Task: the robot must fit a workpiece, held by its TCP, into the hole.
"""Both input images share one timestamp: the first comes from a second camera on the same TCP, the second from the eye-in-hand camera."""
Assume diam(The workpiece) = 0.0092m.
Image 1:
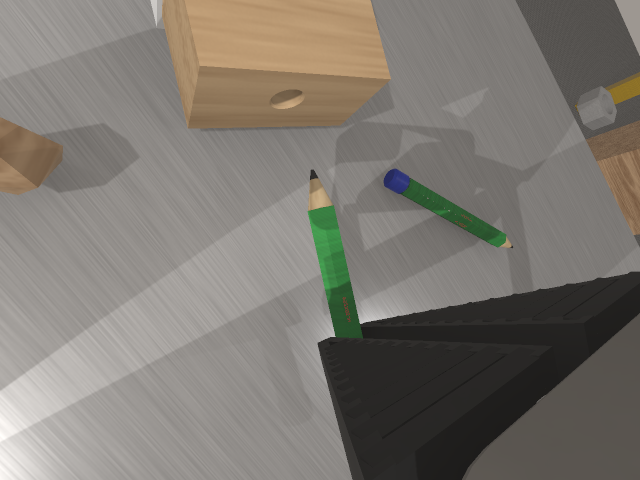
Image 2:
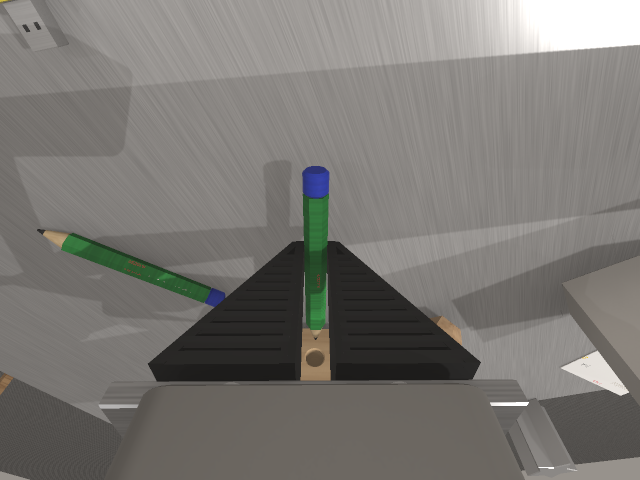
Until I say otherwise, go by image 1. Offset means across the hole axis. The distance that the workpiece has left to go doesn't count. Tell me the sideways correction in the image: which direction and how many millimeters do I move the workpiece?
Left, 2.3 mm
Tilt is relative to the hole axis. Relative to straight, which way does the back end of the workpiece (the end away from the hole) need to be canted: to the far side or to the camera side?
Camera side
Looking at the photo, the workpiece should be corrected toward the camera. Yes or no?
No
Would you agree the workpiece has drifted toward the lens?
Yes
